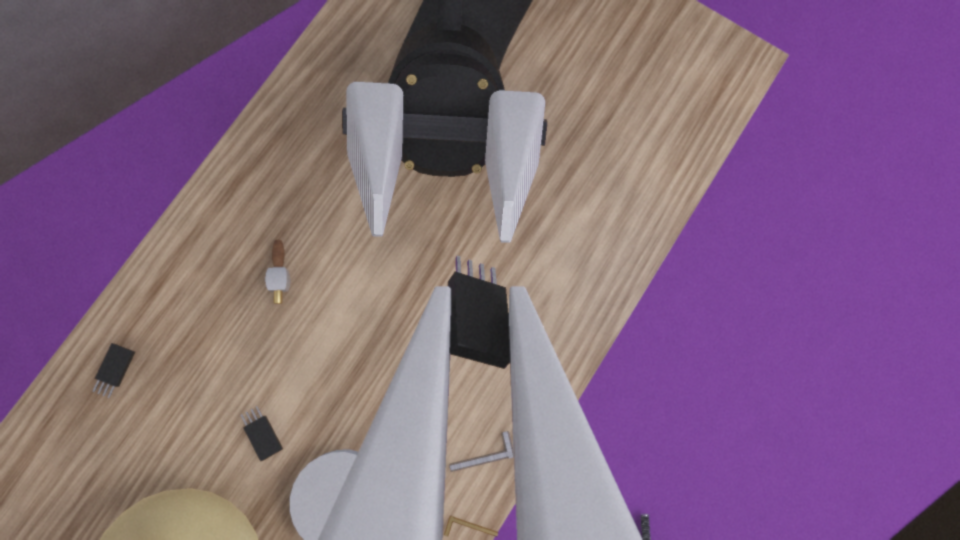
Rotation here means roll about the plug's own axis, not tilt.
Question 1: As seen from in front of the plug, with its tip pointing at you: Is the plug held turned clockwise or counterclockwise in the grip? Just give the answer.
Counterclockwise
